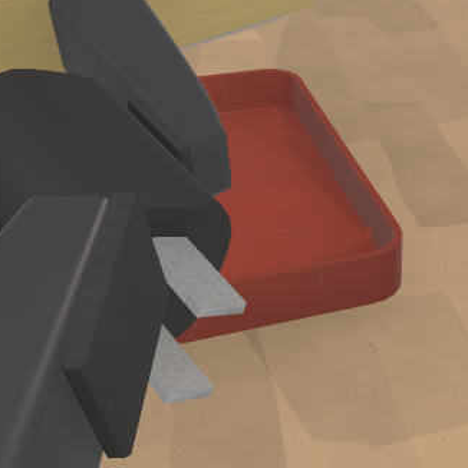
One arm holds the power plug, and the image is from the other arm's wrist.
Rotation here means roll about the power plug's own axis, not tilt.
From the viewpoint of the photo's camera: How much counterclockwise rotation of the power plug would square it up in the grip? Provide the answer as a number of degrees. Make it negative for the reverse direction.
26
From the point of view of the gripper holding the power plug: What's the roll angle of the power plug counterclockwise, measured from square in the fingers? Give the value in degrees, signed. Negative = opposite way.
26
